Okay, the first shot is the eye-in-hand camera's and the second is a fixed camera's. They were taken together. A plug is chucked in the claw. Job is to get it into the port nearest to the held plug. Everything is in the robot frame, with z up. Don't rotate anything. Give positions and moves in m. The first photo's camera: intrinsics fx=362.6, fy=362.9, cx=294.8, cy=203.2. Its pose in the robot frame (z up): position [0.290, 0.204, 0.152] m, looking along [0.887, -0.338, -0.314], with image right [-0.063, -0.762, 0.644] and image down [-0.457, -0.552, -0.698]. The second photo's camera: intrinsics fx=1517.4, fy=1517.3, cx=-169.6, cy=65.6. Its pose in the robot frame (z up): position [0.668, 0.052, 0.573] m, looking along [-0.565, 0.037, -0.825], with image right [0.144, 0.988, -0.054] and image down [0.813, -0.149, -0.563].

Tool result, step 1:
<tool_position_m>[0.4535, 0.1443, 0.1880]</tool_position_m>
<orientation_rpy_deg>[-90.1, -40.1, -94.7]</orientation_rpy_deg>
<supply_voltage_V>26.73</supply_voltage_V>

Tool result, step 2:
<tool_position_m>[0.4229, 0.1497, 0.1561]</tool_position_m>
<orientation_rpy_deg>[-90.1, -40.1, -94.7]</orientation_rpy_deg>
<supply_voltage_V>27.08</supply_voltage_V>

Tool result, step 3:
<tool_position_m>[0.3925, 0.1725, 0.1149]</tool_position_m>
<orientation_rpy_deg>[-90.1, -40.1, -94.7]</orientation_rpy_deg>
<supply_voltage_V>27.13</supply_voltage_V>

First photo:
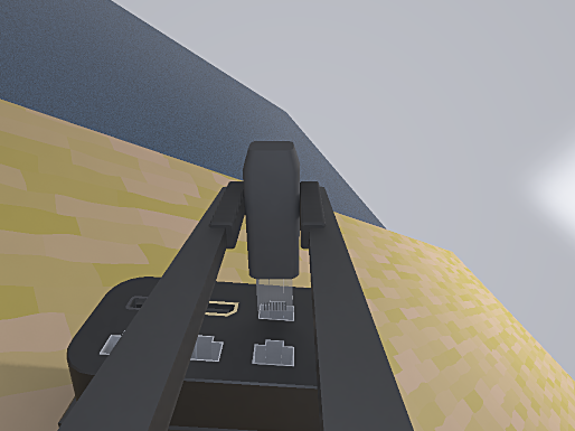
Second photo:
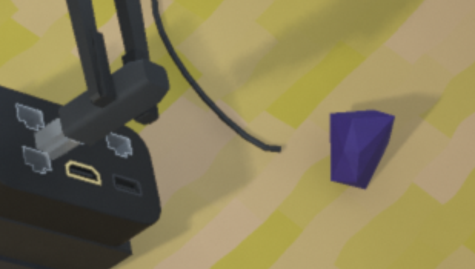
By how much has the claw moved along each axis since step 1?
[-0.0610, 0.0282, -0.0731]

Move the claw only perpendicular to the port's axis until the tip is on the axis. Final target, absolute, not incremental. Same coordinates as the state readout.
[0.3952, 0.1718, 0.1152]
